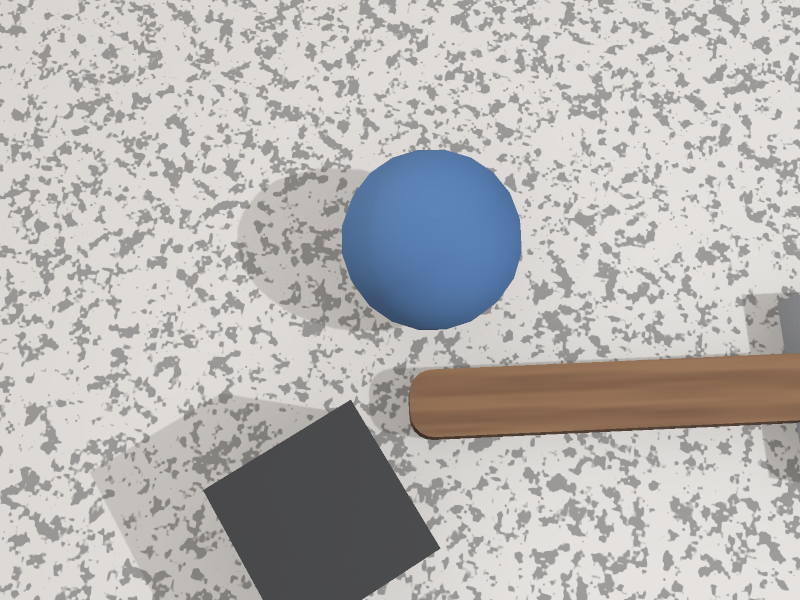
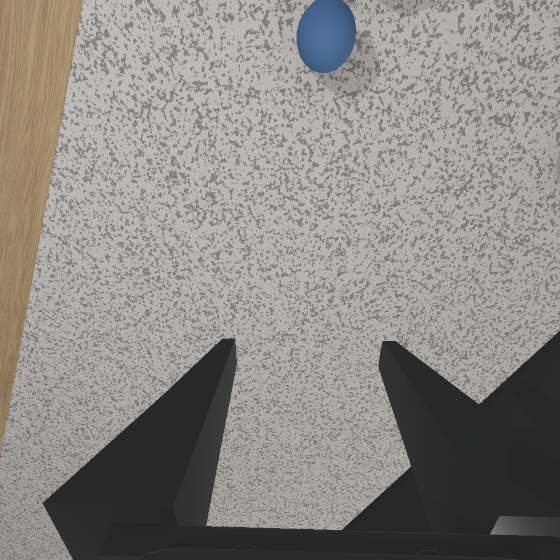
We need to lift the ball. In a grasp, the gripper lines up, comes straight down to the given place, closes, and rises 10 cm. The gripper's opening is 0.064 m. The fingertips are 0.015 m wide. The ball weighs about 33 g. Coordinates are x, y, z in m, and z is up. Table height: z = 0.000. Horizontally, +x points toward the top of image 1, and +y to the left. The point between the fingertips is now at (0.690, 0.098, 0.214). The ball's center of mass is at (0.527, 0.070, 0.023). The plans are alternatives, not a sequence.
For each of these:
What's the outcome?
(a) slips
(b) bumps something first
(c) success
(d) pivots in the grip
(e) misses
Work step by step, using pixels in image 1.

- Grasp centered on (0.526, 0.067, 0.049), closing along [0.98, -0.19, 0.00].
Open fingertips: (426, 341) and (474, 85)
Their height above the table: 0.049 m
Way in: clear.
Between the pads: nothing. They close 0.002 m short of it.
Answer: e

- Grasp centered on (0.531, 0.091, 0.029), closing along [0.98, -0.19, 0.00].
Open fingertips: (324, 337) and (375, 107)
Their height above the table: 0.029 m
Way in: clear.
The fingers overlap it by 0.014 m from their tips.
They meet a corner or a slope.
That's too steep for friction to hold.
Answer: a

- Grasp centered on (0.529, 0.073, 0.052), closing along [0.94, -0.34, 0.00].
Open fingertips: (374, 318) and (467, 73)
Their height above the table: 0.052 m
Way in: clear.
Between the pads: nothing. They close 0.005 m short of it.
Answer: e

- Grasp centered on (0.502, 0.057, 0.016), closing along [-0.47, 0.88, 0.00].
Open fingertips: (373, 394) and (581, 282)
Their height above the table: 0.016 m
Way in: a finger hits the plastic cube at (364, 422).
Answer: b

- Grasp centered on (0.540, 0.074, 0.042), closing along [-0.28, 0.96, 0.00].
Open fingertips: (292, 201) and (541, 133)
Their height above the table: 0.042 m
Way in: clear.
The fingers overlap it by 0.004 m from their tips.
They meet a corner or a slope.
That's too steep for friction to hold.
Answer: a
